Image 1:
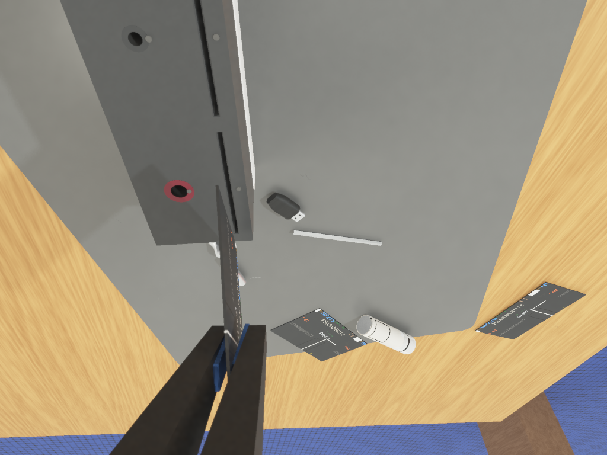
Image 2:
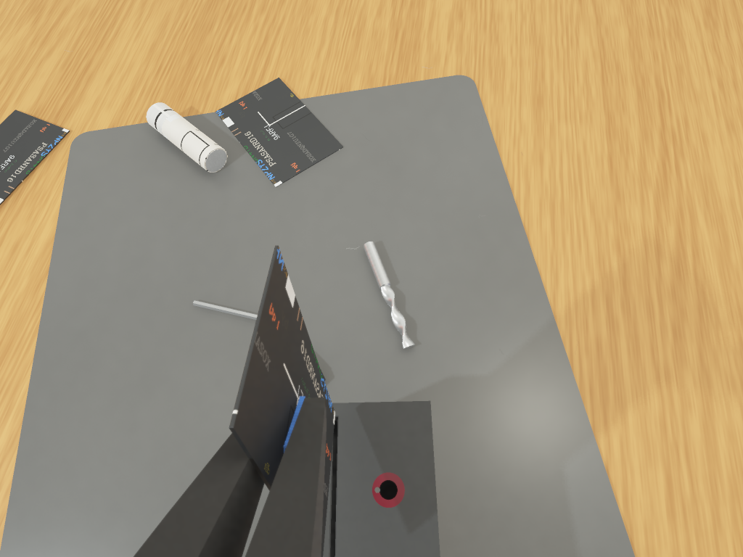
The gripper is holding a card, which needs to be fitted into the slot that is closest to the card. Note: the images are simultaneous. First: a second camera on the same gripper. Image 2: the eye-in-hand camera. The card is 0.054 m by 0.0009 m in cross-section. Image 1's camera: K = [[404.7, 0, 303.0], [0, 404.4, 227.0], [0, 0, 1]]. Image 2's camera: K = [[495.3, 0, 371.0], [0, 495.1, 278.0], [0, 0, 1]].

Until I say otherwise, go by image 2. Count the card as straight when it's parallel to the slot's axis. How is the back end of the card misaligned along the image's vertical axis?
Tilted up
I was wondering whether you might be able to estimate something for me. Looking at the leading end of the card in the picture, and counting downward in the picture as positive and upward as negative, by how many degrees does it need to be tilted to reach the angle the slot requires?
-19.3°
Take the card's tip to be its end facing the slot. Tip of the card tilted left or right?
Right
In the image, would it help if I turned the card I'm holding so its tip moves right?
No
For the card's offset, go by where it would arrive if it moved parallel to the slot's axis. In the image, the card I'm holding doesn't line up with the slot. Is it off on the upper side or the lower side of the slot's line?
upper
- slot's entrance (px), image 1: (228, 188)
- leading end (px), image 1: (227, 219)
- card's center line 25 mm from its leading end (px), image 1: (231, 279)
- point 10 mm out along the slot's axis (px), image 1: (227, 205)
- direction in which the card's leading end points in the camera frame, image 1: [-0.14, -0.90, 0.41]
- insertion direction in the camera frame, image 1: [-0.08, -0.72, 0.69]
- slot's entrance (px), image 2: (333, 490)
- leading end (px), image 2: (328, 482)
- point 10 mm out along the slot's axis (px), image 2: (330, 488)
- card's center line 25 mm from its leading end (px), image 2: (313, 447)
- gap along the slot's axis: 16.3 mm
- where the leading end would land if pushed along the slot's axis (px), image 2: (334, 485)
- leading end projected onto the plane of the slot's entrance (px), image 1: (229, 192)
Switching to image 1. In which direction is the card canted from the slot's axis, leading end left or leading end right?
left
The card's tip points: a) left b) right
a
